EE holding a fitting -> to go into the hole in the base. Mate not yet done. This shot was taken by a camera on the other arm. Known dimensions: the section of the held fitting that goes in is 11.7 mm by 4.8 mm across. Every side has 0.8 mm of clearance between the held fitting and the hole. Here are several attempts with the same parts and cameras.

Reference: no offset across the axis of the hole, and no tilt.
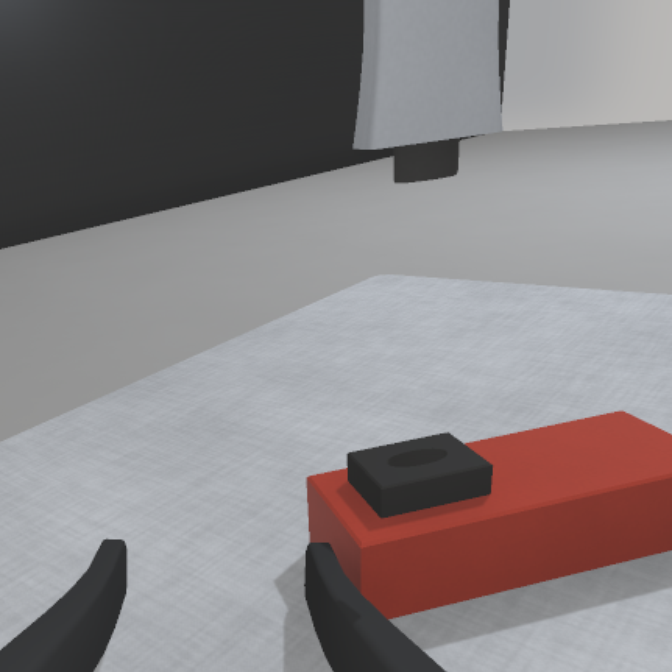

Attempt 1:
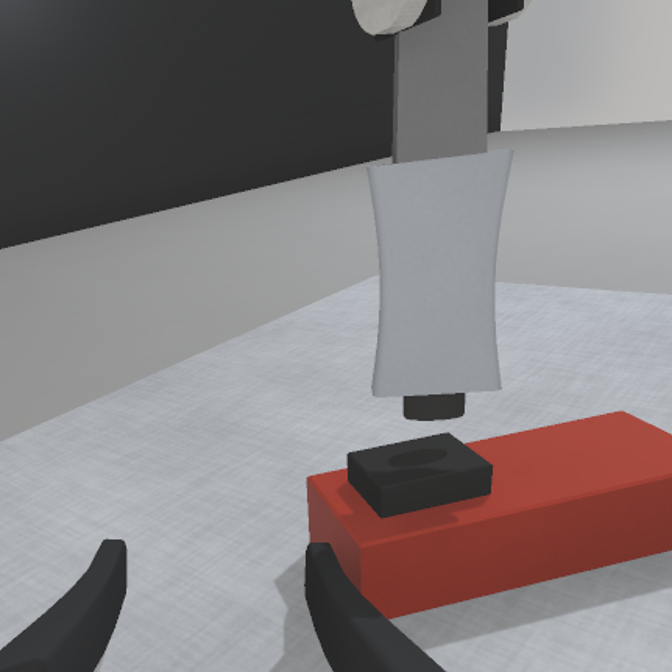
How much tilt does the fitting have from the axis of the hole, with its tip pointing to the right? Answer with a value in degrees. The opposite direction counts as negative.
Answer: 1

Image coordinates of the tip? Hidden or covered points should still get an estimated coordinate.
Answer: [433, 416]

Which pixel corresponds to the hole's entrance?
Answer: [417, 457]

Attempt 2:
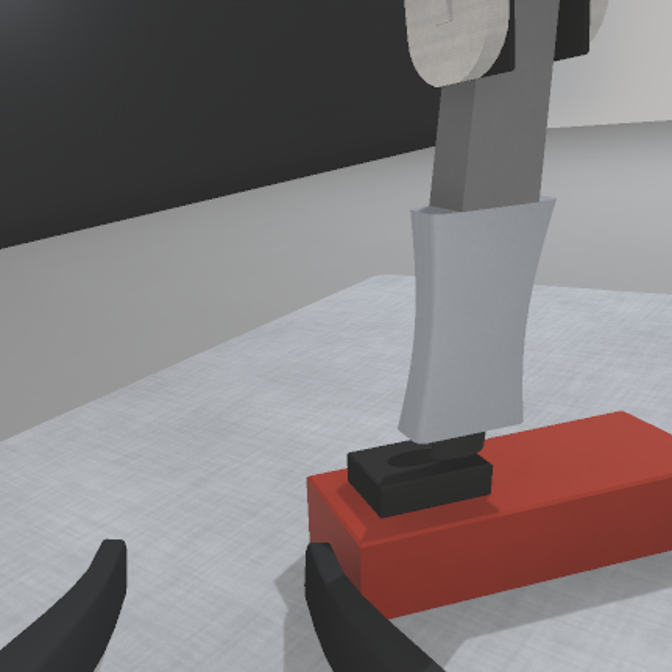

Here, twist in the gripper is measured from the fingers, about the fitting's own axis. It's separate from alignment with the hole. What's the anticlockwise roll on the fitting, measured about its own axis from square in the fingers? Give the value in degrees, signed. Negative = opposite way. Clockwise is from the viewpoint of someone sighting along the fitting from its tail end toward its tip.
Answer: -13

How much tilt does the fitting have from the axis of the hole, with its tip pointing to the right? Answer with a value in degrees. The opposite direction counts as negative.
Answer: -2

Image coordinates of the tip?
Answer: [457, 452]

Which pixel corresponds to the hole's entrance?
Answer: [417, 457]

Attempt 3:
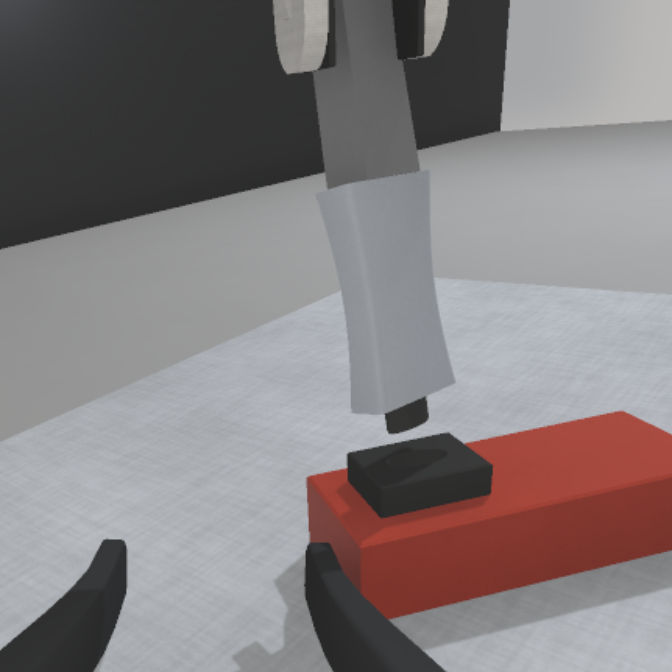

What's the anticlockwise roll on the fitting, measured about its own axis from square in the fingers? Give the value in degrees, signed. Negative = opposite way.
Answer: 25

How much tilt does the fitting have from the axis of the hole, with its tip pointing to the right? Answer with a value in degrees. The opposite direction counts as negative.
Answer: 9

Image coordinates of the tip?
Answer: [408, 425]

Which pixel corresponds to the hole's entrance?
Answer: [417, 457]

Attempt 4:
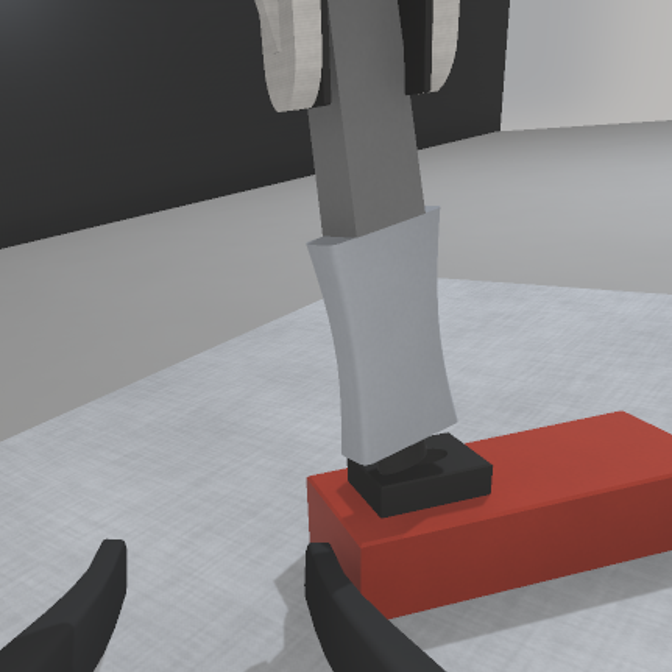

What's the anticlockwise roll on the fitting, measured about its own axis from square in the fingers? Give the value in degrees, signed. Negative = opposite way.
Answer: 14

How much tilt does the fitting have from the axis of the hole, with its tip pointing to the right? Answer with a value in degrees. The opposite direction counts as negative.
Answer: 7

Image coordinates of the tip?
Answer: [403, 463]

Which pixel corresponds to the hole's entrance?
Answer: [417, 457]

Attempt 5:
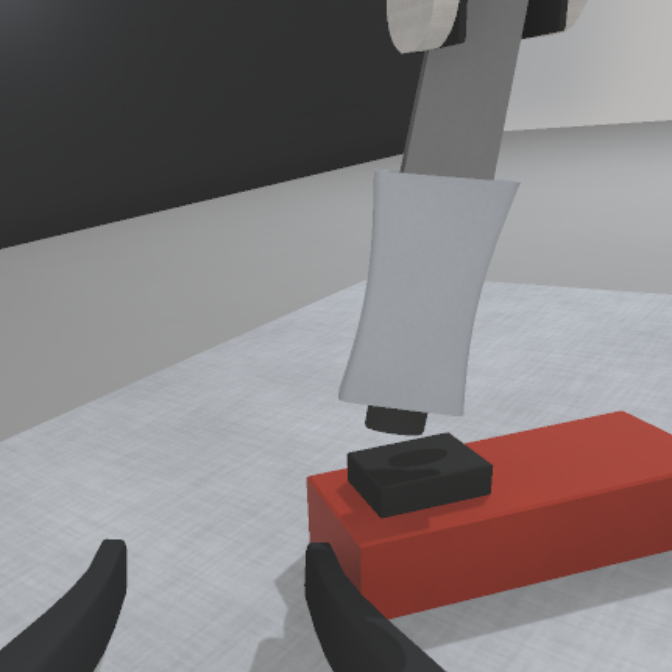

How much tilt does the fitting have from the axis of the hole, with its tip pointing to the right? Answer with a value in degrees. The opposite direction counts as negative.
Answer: -10

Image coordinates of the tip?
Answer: [393, 430]

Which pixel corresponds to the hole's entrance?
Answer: [417, 457]

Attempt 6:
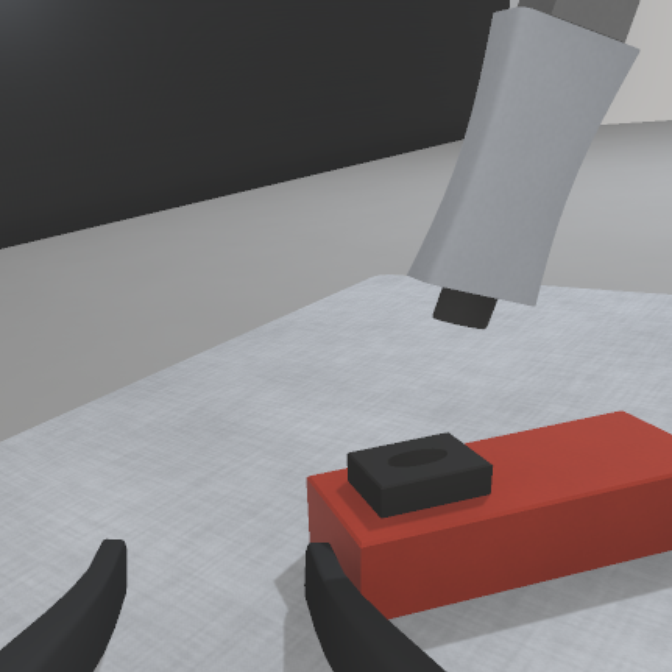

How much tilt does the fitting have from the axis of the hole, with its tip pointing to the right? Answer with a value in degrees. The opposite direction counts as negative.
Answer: -17

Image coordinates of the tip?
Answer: [459, 323]

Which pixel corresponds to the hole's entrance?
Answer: [417, 457]

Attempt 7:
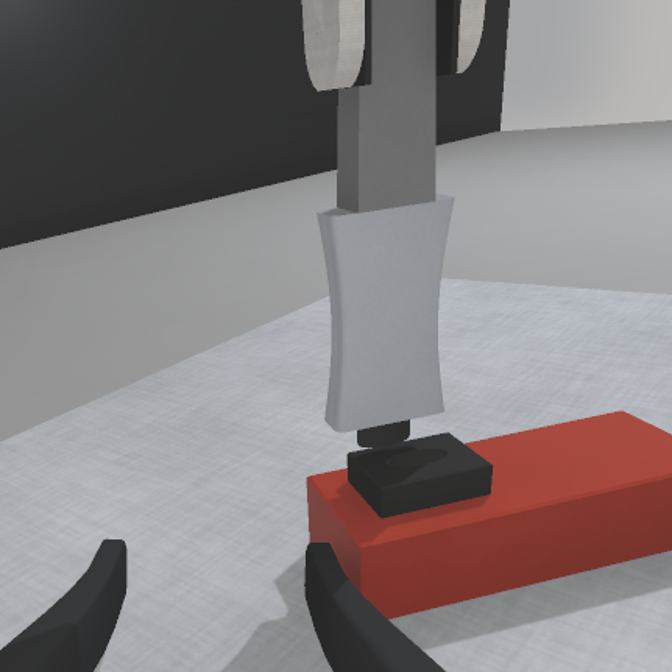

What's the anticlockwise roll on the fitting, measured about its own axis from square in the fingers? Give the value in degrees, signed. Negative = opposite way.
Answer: 0

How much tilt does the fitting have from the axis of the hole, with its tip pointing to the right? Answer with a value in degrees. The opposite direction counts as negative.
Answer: 0

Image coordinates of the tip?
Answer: [383, 441]

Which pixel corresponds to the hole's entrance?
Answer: [417, 457]
